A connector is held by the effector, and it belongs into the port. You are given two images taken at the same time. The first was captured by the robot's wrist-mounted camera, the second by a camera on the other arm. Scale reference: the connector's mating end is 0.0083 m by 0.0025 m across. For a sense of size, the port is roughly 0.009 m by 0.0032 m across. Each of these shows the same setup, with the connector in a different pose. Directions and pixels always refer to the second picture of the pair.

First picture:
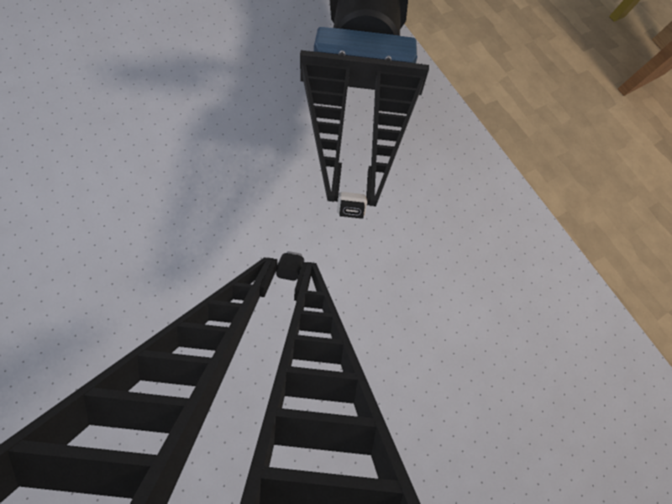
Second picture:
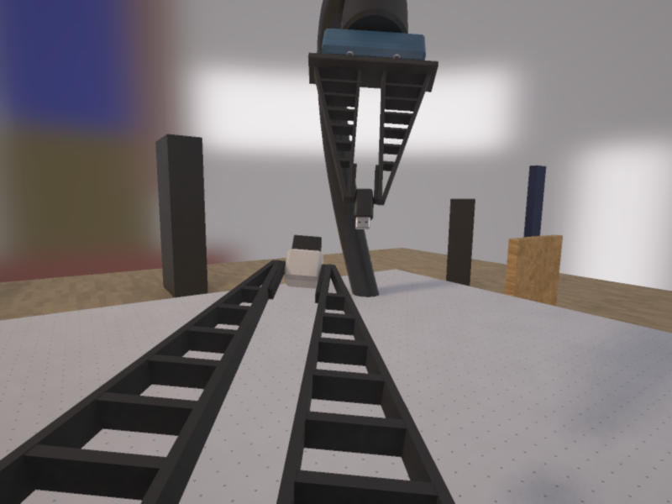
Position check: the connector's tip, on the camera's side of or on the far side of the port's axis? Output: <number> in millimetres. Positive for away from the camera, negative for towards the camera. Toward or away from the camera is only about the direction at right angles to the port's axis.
18
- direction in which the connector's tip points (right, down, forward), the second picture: [-0.07, 0.87, -0.49]
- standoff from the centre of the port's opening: 23 mm

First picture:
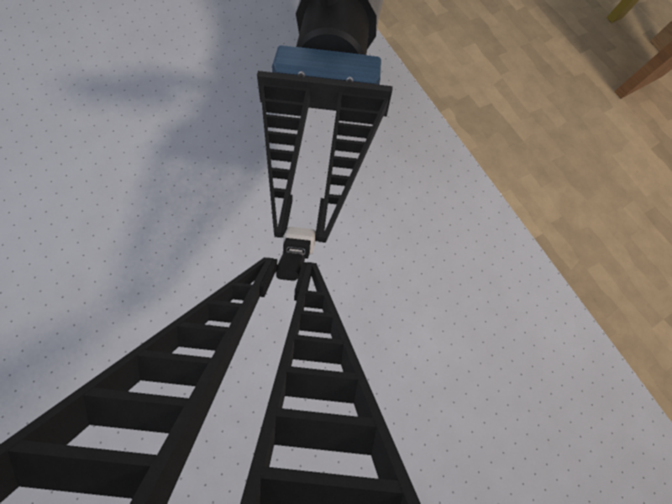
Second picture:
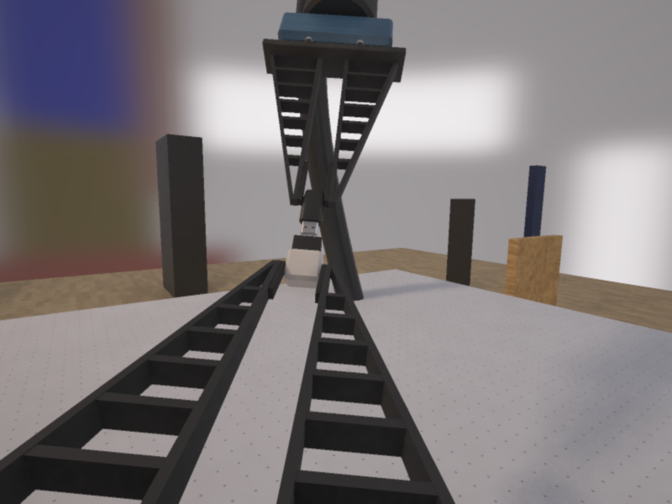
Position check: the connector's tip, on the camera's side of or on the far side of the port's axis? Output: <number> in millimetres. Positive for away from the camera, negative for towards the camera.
0
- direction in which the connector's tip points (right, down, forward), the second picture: [-0.08, 0.85, -0.52]
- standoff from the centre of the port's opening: 3 mm

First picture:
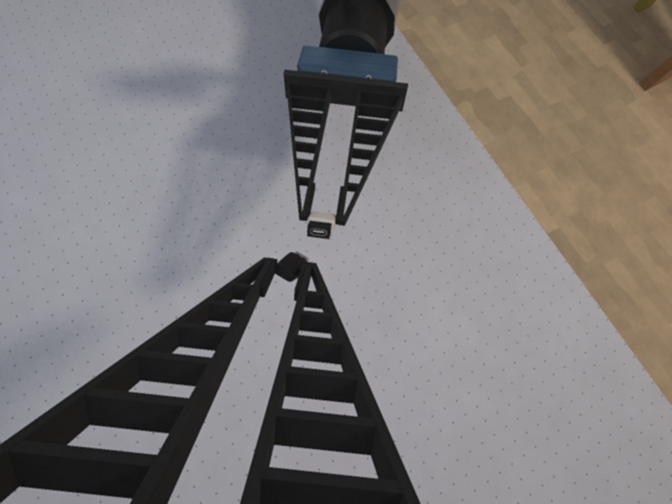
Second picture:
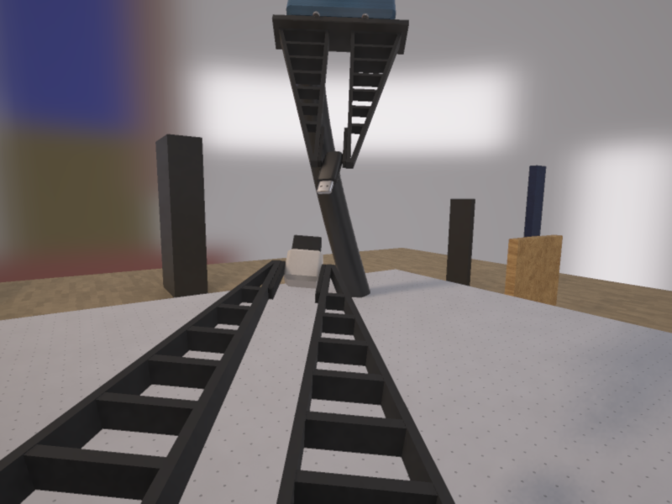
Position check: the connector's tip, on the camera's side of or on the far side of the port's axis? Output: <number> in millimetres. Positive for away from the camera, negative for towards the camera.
2
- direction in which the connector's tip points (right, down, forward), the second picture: [-0.22, 0.88, -0.43]
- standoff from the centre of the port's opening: 32 mm

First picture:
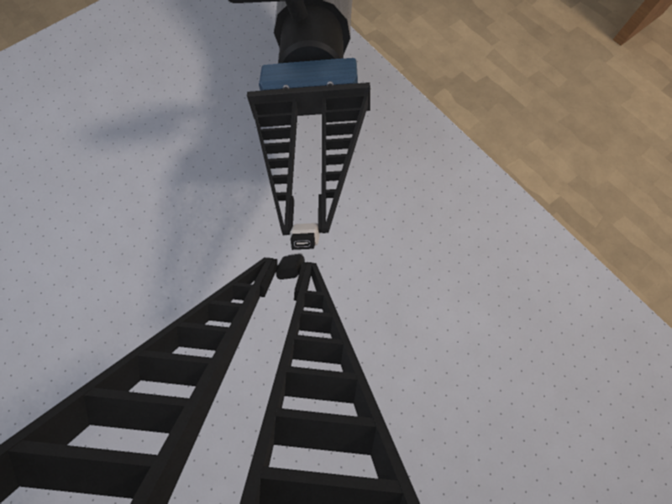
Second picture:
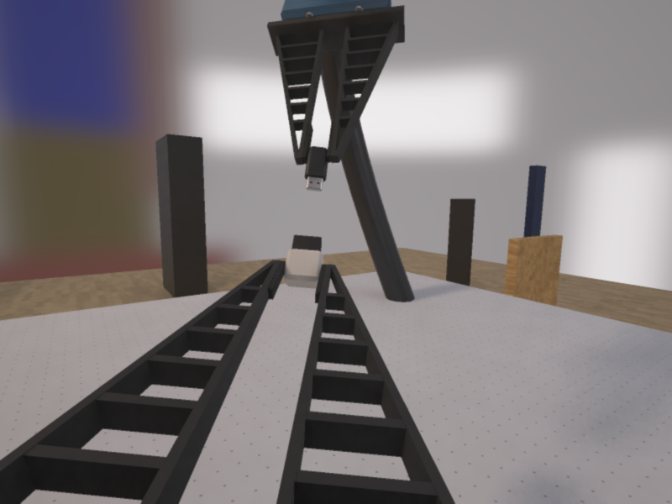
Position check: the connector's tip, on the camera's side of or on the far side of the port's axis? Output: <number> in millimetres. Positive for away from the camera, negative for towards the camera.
-4
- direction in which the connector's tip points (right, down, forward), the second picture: [-0.08, 0.89, -0.44]
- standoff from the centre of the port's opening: 28 mm

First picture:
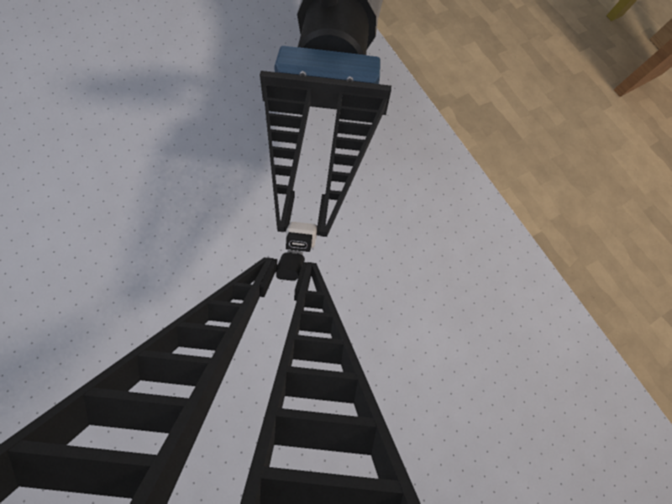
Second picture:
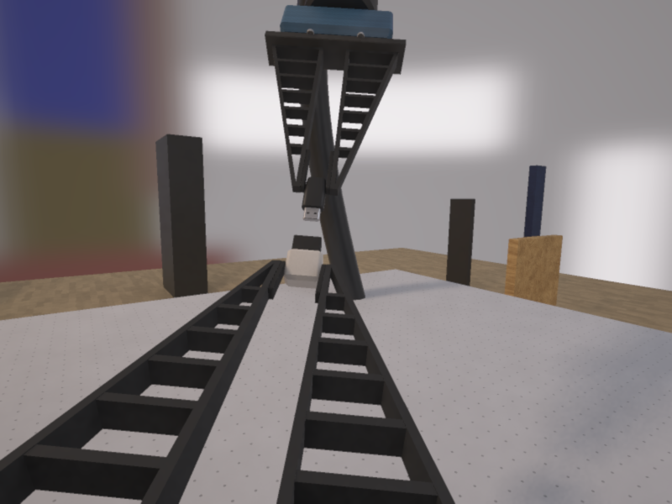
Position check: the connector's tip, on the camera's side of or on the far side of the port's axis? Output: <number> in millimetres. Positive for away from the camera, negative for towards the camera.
0
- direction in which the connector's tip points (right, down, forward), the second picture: [-0.08, 0.85, -0.52]
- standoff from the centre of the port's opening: 12 mm
